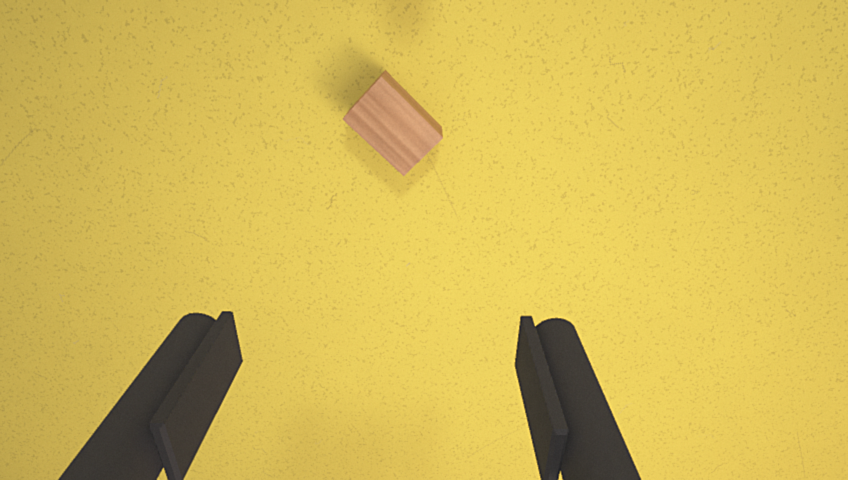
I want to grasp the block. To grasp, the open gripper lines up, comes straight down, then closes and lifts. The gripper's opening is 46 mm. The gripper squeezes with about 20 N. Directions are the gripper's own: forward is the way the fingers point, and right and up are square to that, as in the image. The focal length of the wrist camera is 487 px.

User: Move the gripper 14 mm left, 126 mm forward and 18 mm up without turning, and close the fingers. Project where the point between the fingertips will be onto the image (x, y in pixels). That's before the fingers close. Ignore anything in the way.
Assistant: [371, 89]

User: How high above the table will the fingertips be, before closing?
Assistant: 5 mm

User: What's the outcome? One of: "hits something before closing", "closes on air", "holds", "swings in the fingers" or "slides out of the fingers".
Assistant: slides out of the fingers
